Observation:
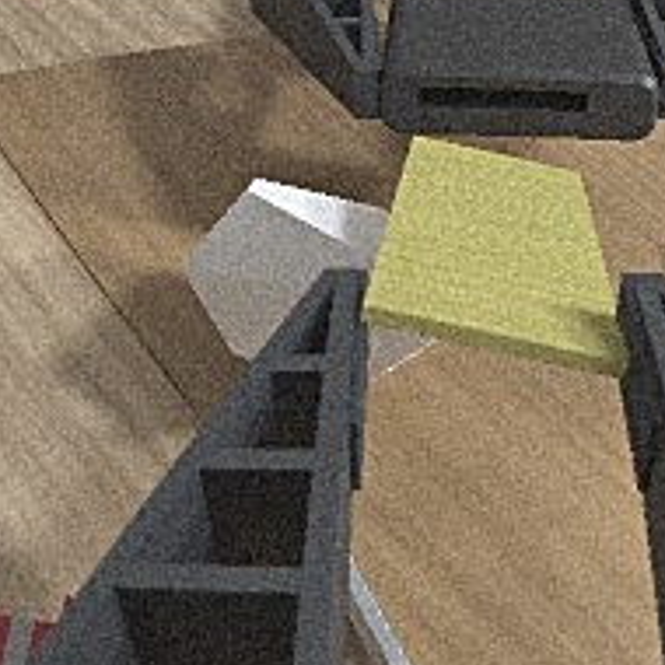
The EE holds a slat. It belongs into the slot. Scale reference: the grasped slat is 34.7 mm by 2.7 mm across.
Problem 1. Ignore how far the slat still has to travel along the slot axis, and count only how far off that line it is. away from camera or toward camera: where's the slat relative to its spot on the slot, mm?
away from camera, 4 mm
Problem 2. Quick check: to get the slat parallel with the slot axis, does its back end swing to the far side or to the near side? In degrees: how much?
16.0° to the far side
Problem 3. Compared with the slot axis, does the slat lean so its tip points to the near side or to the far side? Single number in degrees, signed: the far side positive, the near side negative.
16.0
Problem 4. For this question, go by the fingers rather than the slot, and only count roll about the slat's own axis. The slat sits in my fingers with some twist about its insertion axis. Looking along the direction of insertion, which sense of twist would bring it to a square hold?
Counterclockwise
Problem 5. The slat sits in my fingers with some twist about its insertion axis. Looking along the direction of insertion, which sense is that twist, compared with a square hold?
Clockwise
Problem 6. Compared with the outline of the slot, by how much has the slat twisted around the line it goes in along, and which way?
Clockwise, 10.4°.
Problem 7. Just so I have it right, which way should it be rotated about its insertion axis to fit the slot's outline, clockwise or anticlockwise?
Anticlockwise
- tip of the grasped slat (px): (496, 159)
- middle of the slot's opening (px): (502, 99)
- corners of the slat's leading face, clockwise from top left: (414, 134), (579, 172), (576, 184), (411, 147)
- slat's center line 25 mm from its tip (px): (495, 193)
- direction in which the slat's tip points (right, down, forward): [0.01, -0.40, 0.92]
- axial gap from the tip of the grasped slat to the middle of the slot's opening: 19 mm
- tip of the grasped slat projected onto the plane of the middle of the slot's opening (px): (493, 117)
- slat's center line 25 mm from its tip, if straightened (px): (500, 227)
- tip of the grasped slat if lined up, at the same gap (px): (506, 141)
